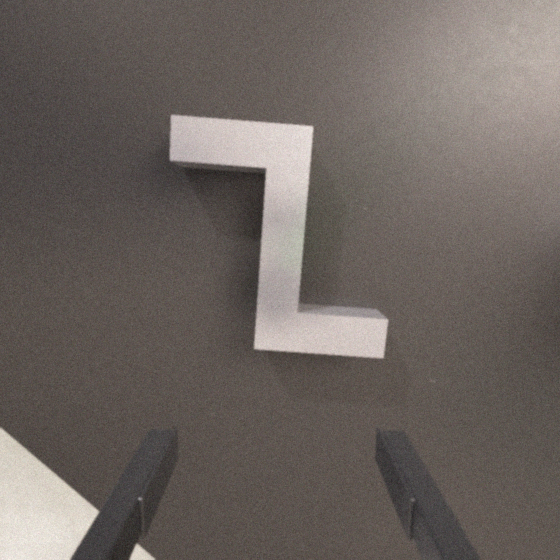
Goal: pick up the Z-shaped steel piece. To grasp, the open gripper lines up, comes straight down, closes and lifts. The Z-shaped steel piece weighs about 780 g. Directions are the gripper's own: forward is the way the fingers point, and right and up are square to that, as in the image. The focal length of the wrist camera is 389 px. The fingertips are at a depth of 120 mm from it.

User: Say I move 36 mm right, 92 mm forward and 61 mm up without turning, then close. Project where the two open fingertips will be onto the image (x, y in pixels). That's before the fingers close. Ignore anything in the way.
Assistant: (289, 234) and (406, 235)

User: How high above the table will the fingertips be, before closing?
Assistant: 13 mm

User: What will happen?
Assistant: A finger hits the Z-shaped steel piece on the way in.

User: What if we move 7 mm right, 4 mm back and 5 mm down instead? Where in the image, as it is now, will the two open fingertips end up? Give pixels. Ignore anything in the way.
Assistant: (197, 464) and (400, 465)

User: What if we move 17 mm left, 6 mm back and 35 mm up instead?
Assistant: (109, 338) and (326, 339)
